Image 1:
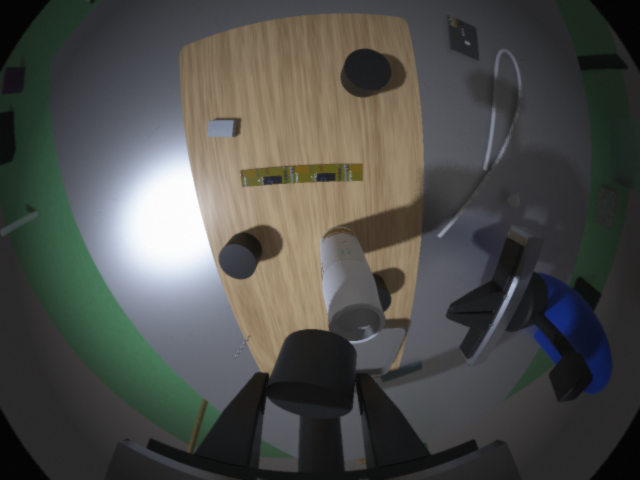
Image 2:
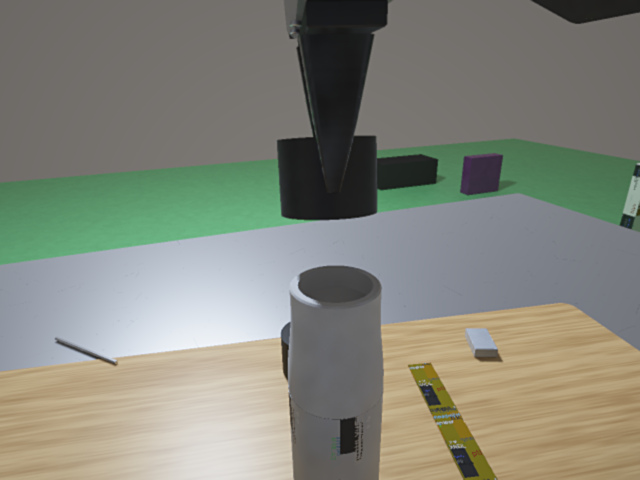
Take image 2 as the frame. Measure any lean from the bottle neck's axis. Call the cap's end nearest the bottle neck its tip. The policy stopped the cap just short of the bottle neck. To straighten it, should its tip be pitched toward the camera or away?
Its tip should be pitched away from the camera.
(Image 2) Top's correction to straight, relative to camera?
11° toward the camera.
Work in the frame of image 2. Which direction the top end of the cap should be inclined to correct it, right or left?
It should be inclined to the right.
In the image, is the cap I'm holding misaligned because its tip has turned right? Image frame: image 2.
Yes
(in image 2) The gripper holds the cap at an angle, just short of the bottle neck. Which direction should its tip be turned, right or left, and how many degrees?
Left, 2 degrees
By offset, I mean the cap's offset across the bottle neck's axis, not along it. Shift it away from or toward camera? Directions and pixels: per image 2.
Toward
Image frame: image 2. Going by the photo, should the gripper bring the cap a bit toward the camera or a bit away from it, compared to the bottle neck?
A bit toward the camera, 24.8 mm.
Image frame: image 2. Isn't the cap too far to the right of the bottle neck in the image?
No
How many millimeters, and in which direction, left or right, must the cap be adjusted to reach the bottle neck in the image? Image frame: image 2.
2.4 mm, right
